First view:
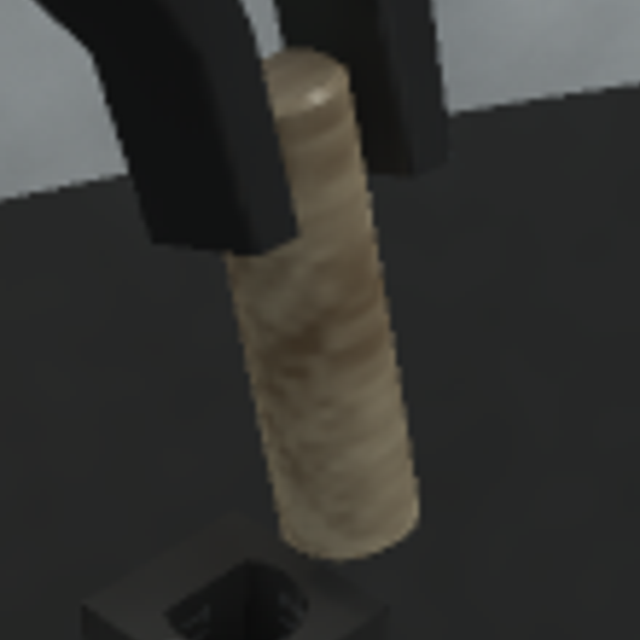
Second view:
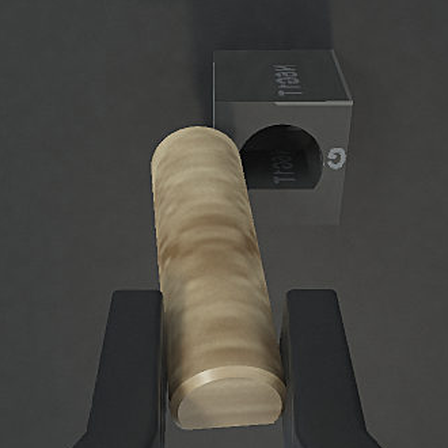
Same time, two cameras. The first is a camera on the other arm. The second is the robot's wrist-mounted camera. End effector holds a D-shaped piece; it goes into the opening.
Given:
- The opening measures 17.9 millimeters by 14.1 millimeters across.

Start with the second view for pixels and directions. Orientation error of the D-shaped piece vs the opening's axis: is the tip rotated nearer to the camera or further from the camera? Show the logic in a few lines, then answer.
If it were straight, the D-shaped piece would be seen about 25° from end-on
It's seen about 35° from end-on
Its tail end leans 35 - 25 = 10° further from the camera, so its tip points nearer to the camera
Answer: Nearer
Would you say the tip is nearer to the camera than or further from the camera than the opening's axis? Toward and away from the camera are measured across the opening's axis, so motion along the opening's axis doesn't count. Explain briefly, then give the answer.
The second view: tip at [195, 162], opening at [279, 166]
The first view: tip at [350, 523], opening at [235, 604]
Let g be the gap along the axis, d the offset away from the second view's camera, and s the offset to the right in the second view
s ≈ -16.8 mm
In the second view it looks -3.7 mm out along the axis: 0.43 g + 0.89 d + 0.1 s = -3.7
In the first view it looks 10.5 mm out along the axis: 0.76 g + 0.41 d - 0.5 s = 10.5
Solving: g = 5.4 mm, d = -4.9 mm
Answer: Nearer
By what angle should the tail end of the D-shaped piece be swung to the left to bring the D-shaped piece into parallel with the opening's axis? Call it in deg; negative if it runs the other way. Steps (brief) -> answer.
Tip at [195, 162]
50 mm back along its center line: [221, 351]
If it were straight, that would be at [191, 310]
The difference has a component of 25.6 px to the right
At about 6.58 px/mm, that's 25.6 / 6.58 = 3.9 mm
Its tail end leans asin(3.9 / 50) = 4° that way, so its tip points to the left
Answer: 4
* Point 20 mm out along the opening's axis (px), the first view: [237, 475]
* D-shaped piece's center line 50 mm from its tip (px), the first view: [285, 169]
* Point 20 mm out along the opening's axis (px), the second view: [287, 214]
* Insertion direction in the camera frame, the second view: [0.01, -0.64, 0.77]
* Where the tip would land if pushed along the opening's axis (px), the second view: [196, 151]
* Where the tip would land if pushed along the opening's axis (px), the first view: [349, 556]
